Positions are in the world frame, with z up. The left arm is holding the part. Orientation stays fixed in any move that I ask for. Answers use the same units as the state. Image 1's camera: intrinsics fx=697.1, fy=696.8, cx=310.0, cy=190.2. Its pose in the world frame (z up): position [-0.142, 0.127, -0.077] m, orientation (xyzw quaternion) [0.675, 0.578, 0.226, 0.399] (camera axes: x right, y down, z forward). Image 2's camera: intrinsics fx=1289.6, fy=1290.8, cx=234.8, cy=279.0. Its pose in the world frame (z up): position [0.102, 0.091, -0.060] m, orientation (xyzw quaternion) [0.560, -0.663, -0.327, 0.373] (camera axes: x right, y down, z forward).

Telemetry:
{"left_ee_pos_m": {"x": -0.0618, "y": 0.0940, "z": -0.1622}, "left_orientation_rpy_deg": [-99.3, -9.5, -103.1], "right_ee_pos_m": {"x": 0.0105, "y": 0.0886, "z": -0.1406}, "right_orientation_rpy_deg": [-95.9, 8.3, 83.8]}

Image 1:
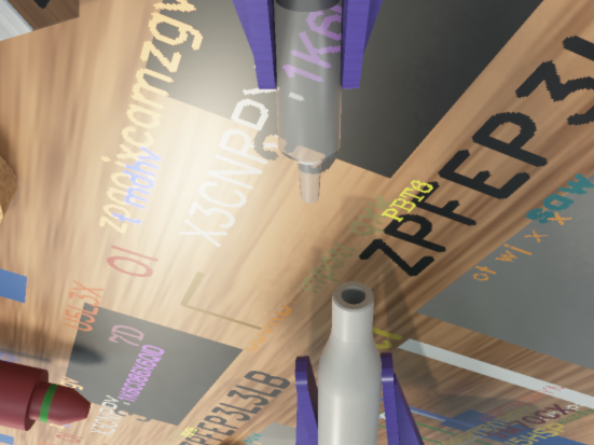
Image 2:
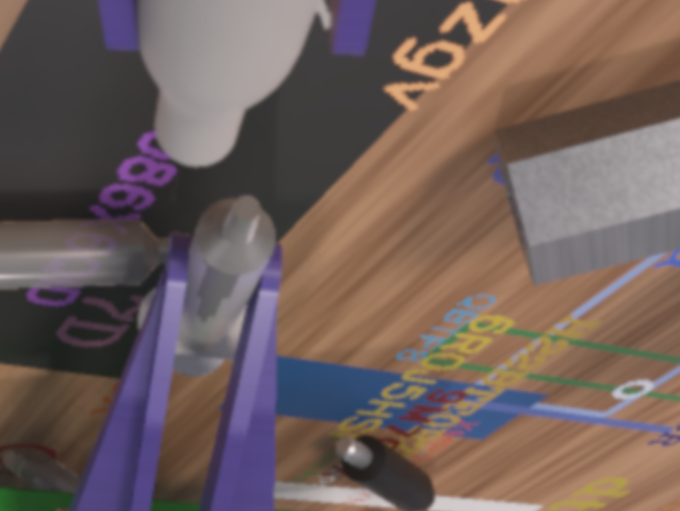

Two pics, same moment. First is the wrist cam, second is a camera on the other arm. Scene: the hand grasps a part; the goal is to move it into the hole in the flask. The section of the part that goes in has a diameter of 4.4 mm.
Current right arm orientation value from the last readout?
[-95.9, 8.3, 83.8]
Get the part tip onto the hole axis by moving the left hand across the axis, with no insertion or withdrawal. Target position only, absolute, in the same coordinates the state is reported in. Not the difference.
{"x": -0.0599, "y": 0.1028, "z": -0.1632}
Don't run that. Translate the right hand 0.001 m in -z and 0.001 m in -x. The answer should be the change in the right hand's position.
{"x": -0.0010, "y": 0.0000, "z": -0.0010}
